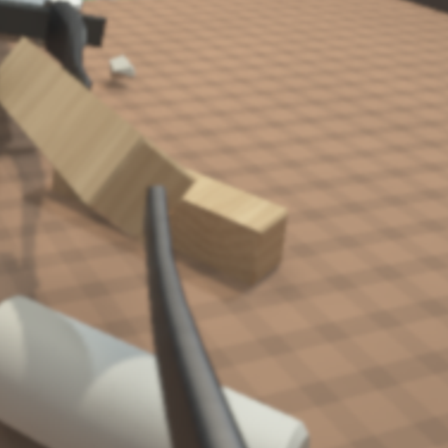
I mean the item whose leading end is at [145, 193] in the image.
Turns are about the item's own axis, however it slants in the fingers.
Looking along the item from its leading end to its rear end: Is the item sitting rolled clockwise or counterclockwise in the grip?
Clockwise
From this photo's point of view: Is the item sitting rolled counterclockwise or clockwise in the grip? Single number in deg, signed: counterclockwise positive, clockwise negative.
-32
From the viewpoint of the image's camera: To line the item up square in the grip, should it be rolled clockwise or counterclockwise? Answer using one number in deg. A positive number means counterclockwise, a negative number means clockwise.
32
